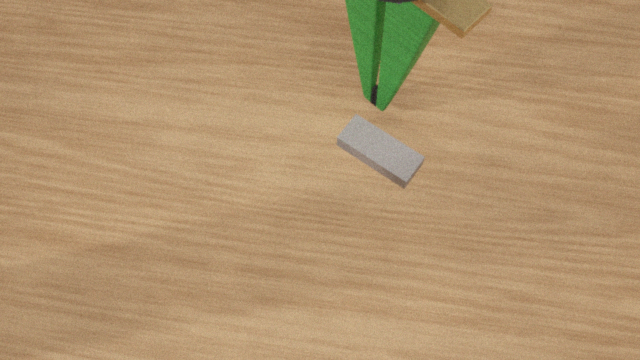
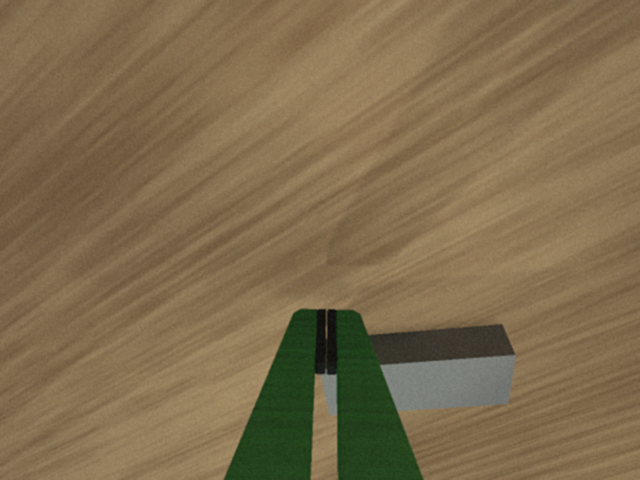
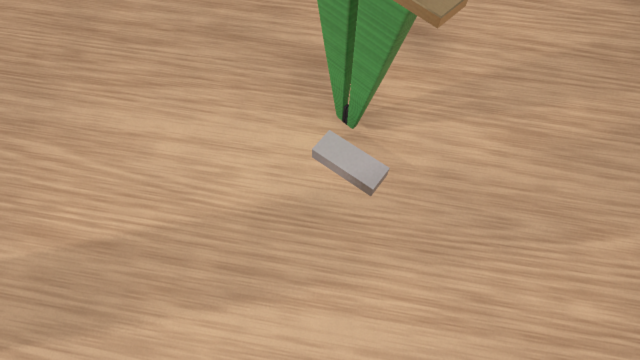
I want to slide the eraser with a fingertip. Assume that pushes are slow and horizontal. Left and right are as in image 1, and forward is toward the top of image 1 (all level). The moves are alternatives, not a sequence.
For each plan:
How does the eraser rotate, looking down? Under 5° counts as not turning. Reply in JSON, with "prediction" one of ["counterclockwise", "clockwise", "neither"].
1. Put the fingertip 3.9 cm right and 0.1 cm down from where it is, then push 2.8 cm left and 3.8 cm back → {"prediction": "clockwise"}
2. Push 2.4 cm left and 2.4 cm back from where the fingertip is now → {"prediction": "counterclockwise"}
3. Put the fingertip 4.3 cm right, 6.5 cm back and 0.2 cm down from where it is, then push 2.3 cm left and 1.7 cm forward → {"prediction": "neither"}
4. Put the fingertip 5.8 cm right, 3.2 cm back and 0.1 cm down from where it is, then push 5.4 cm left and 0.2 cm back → {"prediction": "clockwise"}
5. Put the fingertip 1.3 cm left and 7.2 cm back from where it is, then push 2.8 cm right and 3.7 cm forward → {"prediction": "counterclockwise"}
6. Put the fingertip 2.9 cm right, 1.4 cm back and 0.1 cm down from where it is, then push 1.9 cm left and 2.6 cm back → {"prediction": "clockwise"}
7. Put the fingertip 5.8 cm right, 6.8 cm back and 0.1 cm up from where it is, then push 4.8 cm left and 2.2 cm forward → {"prediction": "clockwise"}
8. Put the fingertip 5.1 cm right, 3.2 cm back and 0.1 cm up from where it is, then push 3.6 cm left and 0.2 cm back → {"prediction": "clockwise"}
